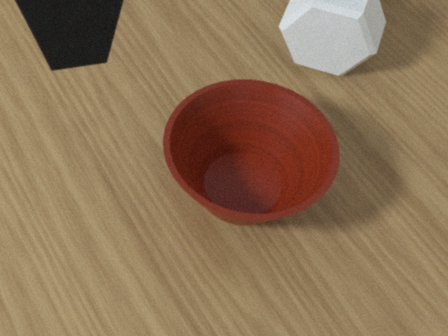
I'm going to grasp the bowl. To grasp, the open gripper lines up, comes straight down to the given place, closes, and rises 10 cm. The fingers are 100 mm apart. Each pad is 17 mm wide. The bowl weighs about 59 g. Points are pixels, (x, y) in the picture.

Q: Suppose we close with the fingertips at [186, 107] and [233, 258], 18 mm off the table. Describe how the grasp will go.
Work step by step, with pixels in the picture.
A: Way in: clear.
The fingers overlap it by 23 mm from their tips.
Width at the pads: 87 mm
Once gripped, the pads press on it about 5° from head-on.
Weight: about 59 g
Center of mass: [245, 168], 22 mm horizontally from the middle of where it's gripped
The pads can hold that.
Answer: It's held firmly, and lifts cleanly.
